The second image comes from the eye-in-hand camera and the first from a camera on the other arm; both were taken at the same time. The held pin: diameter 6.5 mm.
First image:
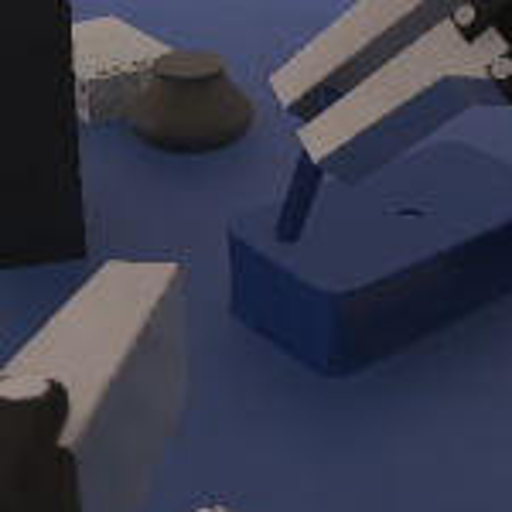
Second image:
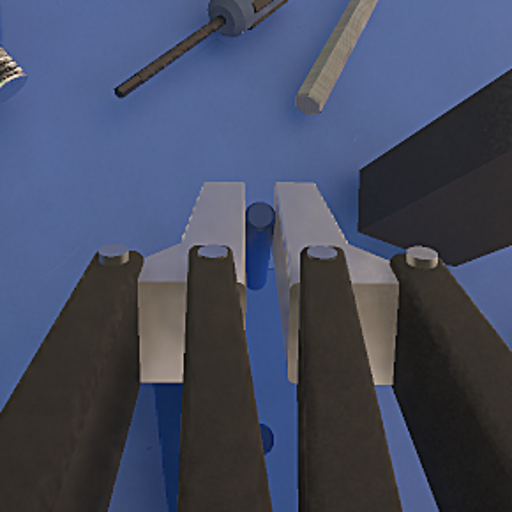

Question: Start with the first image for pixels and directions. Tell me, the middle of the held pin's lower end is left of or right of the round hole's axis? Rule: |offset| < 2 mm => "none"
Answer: Left
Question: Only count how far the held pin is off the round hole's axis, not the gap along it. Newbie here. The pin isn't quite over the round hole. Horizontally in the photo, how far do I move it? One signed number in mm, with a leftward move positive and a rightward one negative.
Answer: -31.1 mm
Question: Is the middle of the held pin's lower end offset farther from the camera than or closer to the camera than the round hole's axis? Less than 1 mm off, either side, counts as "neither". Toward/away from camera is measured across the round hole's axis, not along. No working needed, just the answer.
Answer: Closer
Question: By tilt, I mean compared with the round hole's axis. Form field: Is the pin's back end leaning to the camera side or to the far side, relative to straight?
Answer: The back end leans 22° to the camera side.
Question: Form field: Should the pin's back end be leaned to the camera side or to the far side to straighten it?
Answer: The back end should be leaned 22° to the far side.
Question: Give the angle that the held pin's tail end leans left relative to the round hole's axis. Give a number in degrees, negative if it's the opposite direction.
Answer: -13
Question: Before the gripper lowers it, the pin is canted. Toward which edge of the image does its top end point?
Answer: Right
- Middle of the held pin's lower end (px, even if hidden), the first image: (286, 234)
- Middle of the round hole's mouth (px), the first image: (410, 215)
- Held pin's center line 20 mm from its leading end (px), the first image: (305, 183)
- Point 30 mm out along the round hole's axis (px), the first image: (417, 110)
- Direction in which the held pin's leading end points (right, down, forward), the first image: [-0.28, 0.66, 0.70]
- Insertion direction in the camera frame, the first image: [-0.05, 0.91, 0.41]
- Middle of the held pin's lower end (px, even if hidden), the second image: (254, 279)
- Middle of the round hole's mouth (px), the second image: (261, 439)
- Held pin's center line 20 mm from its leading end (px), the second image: (256, 257)
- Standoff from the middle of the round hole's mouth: 5.9 mm
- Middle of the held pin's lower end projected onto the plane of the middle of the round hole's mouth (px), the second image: (245, 284)
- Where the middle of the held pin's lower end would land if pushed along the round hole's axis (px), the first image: (286, 255)
